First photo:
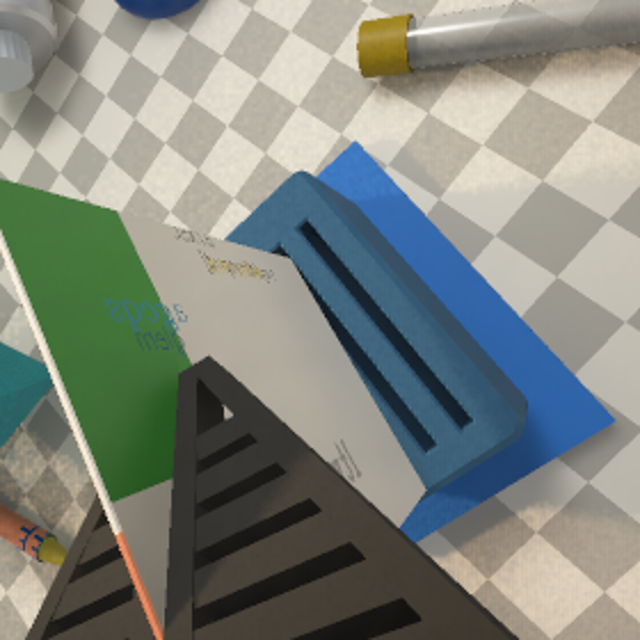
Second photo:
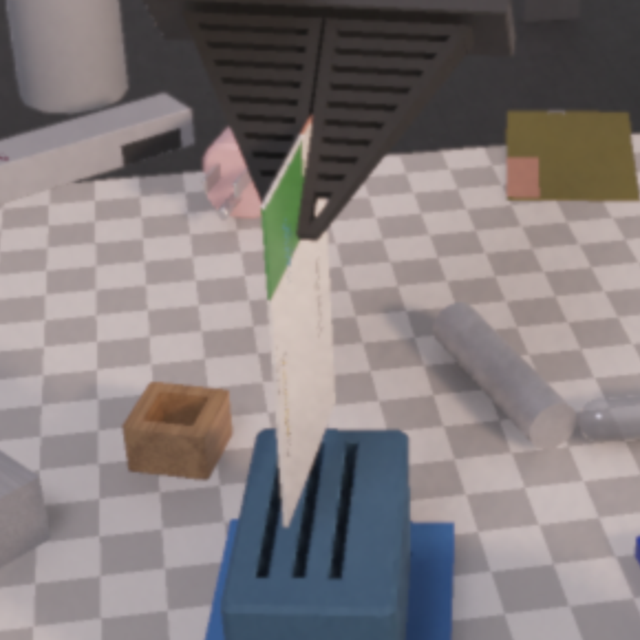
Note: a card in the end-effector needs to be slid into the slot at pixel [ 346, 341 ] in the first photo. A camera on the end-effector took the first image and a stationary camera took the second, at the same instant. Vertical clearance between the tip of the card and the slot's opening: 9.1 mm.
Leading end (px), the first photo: [352, 367]
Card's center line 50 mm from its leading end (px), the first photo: [251, 387]
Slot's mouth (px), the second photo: [309, 504]
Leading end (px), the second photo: [311, 461]
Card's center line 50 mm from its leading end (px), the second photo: [300, 291]
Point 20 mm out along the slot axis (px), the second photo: [305, 441]
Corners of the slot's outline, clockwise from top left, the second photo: [313, 440], [324, 440], [304, 577], [291, 576]
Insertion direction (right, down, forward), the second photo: [0.02, 0.82, 0.57]
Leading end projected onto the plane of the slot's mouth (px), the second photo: [312, 490]
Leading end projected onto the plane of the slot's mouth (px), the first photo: [363, 364]
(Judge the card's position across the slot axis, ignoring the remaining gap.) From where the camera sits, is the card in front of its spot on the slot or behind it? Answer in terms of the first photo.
in front
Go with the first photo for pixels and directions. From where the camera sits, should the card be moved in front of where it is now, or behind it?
behind
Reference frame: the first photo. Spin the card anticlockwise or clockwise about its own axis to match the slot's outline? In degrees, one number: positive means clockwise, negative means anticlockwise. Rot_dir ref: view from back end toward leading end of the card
-8
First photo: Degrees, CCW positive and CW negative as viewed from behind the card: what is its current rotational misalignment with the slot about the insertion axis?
-8°
